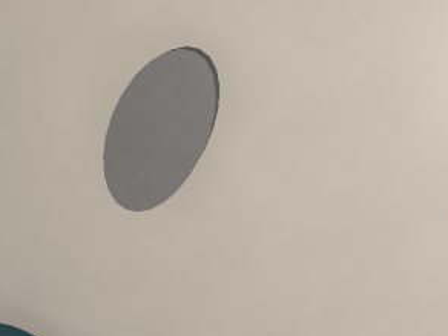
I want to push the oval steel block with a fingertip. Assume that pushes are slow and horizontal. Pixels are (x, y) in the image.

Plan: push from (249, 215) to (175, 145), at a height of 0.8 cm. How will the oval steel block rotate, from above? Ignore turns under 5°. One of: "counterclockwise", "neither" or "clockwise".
neither
